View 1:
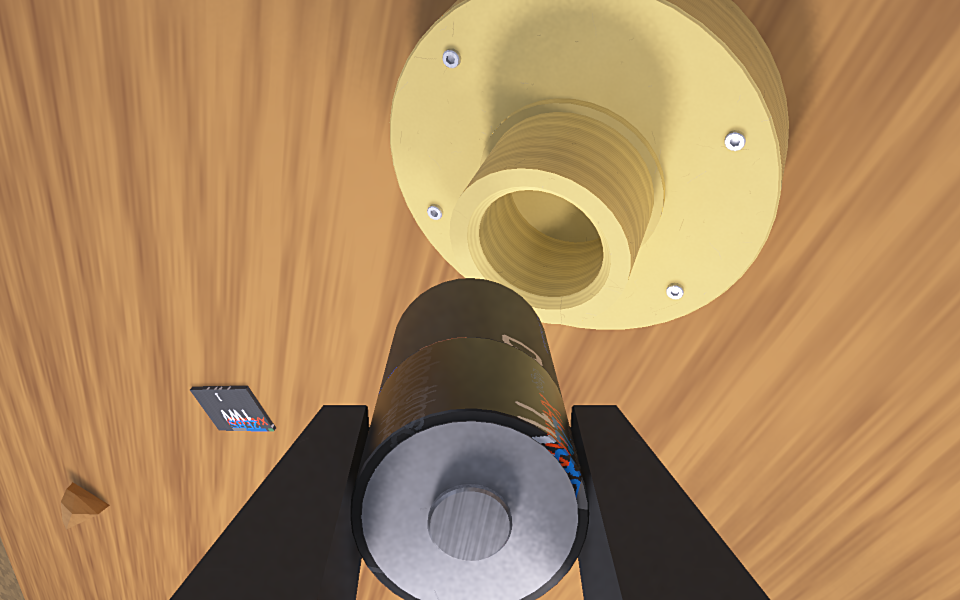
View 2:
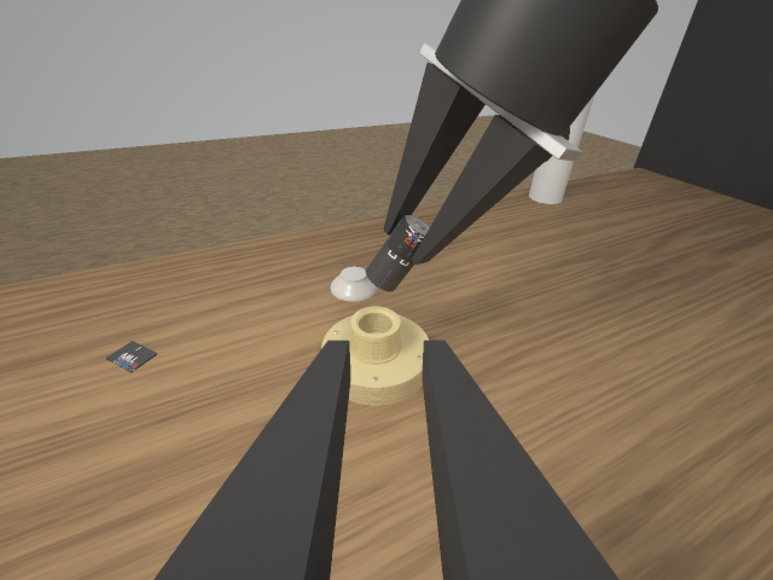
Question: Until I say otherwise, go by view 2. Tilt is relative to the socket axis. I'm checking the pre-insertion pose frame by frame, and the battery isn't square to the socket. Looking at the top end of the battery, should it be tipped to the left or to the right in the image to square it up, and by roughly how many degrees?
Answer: To the left, about 31°

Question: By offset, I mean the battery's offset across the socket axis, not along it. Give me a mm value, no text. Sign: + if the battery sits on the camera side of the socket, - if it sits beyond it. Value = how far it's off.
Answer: -3.8

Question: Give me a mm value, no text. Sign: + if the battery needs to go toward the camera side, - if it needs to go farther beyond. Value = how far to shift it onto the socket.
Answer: 3.8

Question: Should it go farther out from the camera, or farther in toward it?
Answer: Farther in toward the camera, 3.8 mm.

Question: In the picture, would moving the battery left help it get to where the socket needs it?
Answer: Yes

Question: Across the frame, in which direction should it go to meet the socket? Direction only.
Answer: left
